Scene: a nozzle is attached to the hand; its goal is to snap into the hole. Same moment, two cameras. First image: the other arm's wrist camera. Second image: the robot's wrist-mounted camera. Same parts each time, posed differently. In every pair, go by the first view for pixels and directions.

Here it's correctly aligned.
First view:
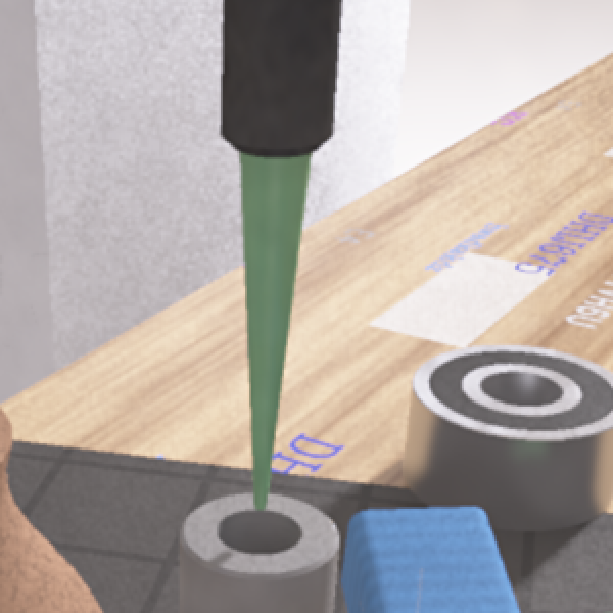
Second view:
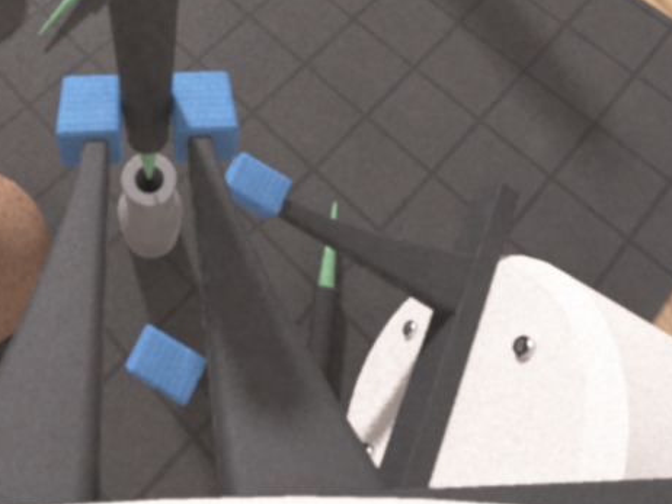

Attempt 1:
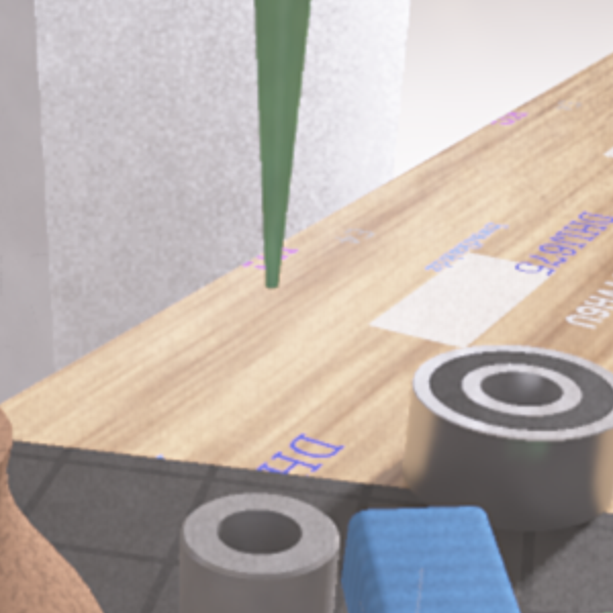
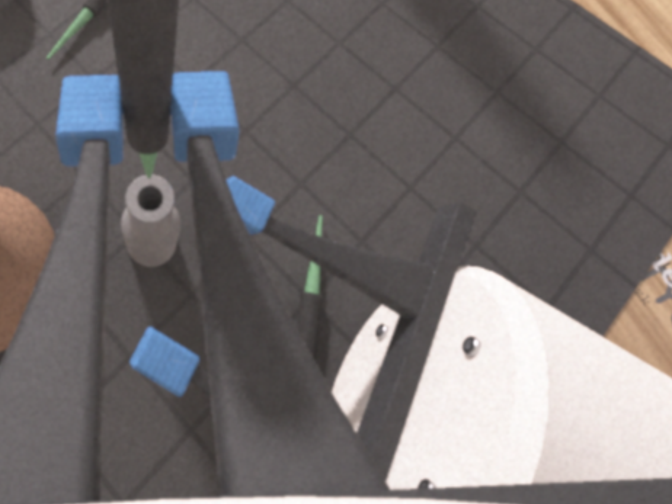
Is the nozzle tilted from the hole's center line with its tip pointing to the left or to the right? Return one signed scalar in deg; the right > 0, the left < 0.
0

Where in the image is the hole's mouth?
[259, 531]

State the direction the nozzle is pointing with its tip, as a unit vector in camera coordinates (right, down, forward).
[0.02, 0.83, 0.56]
